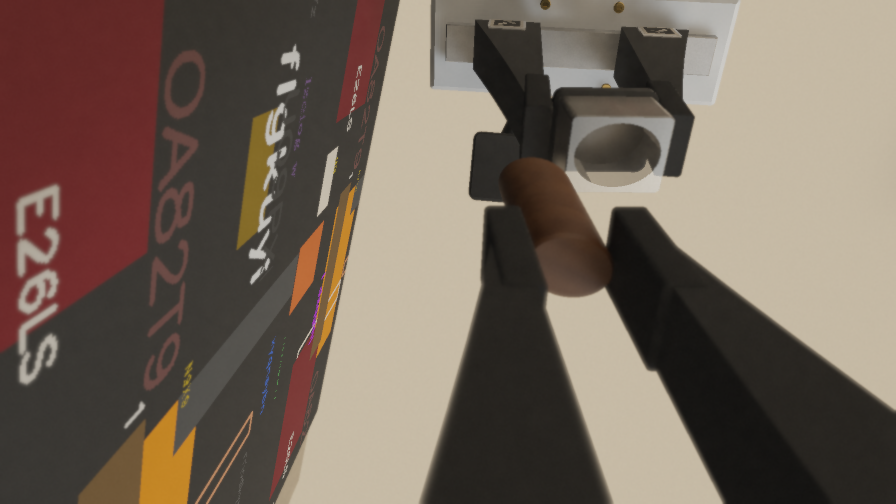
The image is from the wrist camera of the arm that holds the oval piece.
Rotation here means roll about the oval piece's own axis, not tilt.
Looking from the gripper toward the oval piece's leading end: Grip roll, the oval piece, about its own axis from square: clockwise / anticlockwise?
Clockwise
